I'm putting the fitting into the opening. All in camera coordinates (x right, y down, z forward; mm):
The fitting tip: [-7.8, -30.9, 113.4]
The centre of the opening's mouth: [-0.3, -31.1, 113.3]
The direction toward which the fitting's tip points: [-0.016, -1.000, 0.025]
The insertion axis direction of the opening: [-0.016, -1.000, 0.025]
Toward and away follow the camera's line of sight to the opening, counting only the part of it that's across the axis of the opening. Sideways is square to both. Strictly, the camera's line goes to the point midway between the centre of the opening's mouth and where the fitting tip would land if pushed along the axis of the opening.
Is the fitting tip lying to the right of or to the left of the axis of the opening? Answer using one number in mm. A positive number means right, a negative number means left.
-8
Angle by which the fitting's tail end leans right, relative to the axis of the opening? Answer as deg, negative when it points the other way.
0
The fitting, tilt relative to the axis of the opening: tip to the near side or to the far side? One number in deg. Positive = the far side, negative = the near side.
0
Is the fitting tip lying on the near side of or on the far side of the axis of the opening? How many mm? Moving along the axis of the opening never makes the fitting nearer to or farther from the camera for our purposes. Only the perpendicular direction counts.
0 mm
